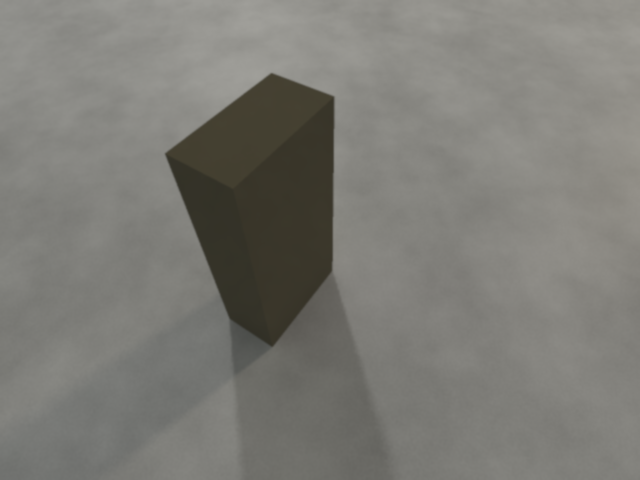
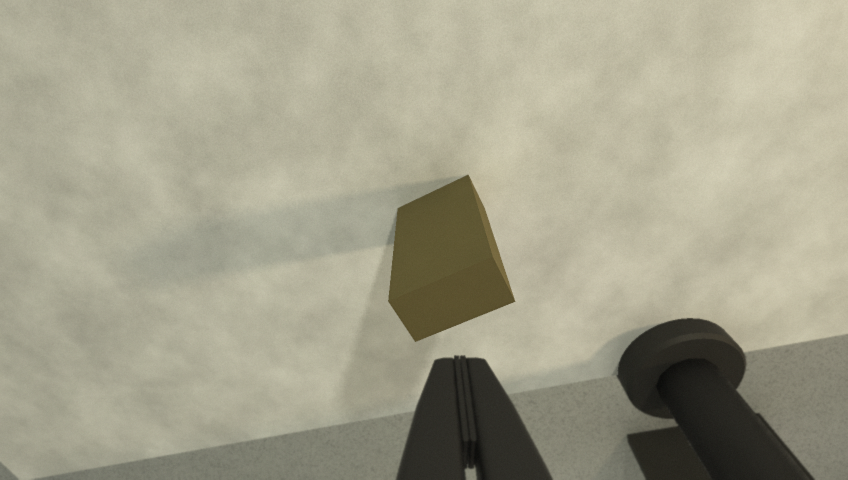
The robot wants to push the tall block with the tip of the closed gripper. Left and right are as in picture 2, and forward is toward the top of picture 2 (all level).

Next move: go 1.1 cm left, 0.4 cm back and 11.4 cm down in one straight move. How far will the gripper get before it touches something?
All the way
